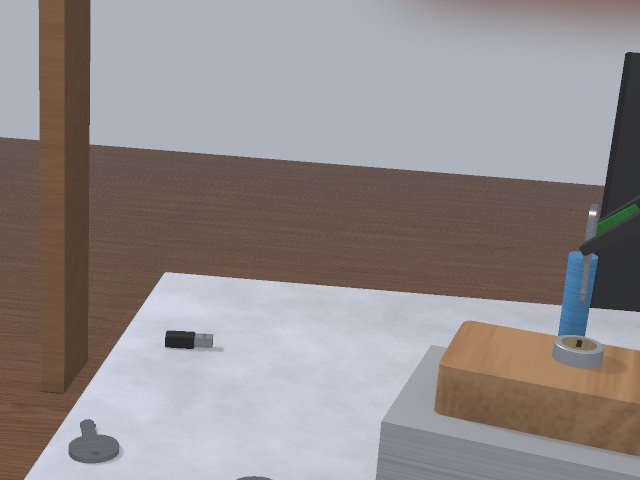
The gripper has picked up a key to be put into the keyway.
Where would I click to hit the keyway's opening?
(579, 343)

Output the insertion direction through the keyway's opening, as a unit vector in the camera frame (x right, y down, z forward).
[-0.07, 0.96, 0.27]

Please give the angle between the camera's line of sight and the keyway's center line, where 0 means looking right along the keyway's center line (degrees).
70°

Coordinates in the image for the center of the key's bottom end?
(582, 303)

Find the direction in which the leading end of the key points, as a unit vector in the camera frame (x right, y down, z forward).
[-0.03, 0.94, 0.33]

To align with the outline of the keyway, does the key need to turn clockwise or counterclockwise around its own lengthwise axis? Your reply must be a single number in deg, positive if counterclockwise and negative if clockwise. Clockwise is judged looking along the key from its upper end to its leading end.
1

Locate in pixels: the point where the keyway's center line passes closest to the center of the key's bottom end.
(581, 326)

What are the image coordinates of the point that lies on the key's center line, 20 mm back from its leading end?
(587, 261)

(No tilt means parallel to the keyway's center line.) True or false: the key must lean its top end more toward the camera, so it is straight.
False

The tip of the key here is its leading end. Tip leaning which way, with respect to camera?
Away from the camera.

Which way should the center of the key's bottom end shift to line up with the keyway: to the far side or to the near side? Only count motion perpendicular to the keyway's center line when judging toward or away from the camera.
Near side

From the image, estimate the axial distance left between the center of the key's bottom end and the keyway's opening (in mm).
7.6 mm

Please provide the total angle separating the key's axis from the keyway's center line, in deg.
4°
